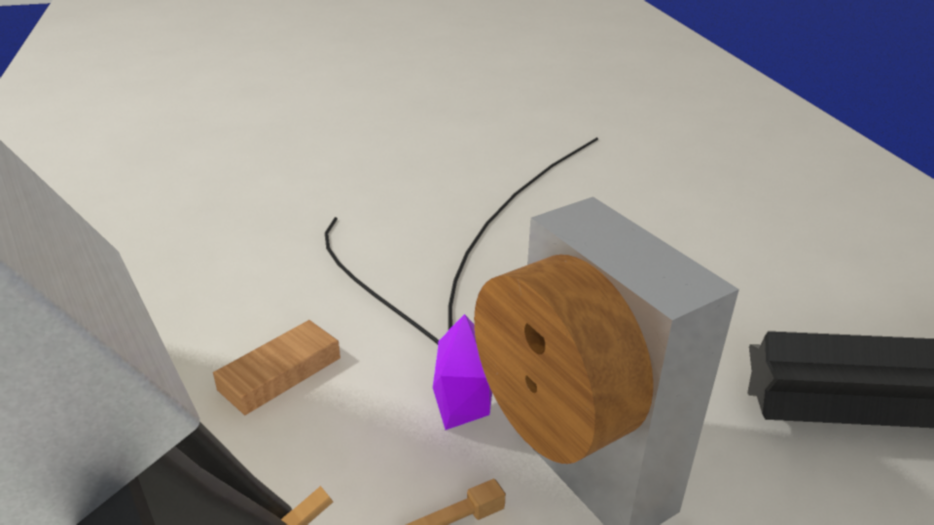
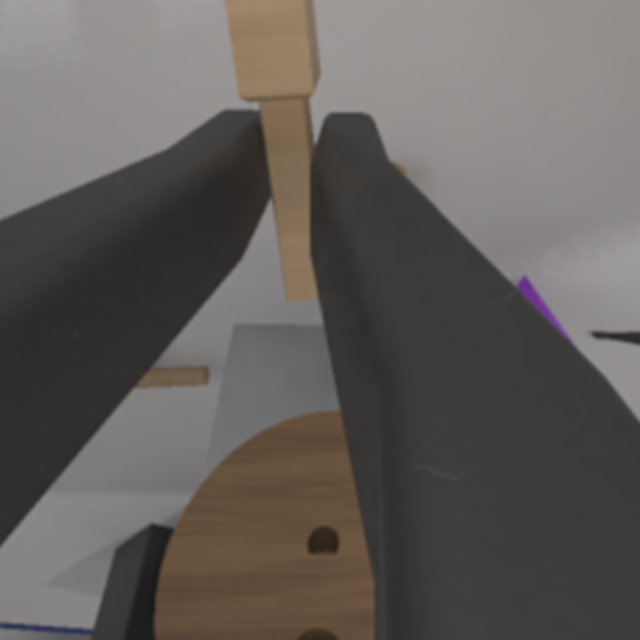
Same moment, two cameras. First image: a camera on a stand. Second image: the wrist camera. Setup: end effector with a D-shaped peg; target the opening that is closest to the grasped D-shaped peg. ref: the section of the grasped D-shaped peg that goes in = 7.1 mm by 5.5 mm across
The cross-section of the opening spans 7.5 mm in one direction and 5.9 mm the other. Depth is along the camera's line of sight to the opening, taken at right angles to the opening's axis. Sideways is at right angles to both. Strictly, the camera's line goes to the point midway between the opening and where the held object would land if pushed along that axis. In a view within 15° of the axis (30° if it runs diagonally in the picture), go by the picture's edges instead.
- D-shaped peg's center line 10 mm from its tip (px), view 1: (303, 514)
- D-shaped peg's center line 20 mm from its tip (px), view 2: (293, 176)
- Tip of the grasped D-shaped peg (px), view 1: (327, 493)

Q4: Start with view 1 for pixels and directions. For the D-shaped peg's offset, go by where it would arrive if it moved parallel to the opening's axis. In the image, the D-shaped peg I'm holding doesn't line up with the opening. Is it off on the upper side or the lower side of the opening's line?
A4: lower

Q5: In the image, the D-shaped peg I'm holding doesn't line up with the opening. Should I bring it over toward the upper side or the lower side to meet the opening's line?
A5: upper

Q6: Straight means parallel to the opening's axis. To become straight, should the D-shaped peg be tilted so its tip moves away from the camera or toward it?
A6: It should be tilted so its tip moves away from the camera.

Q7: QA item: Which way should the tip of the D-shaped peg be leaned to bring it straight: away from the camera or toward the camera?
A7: The tip should be leaned 12° away from the camera.
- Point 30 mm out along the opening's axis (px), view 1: (465, 414)
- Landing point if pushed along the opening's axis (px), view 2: (322, 512)
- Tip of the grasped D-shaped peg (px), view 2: (308, 292)
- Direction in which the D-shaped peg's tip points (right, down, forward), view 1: [0.74, -0.60, 0.31]
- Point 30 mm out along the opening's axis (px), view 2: (319, 487)

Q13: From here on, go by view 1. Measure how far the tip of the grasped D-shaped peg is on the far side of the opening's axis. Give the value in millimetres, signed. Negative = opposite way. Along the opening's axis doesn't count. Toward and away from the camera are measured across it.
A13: 5

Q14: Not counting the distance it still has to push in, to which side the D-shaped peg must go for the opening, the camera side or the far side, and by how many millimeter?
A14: To the camera side, 5 mm.
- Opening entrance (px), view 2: (323, 542)
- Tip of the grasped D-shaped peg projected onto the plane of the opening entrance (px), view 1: (530, 397)
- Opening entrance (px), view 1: (531, 384)
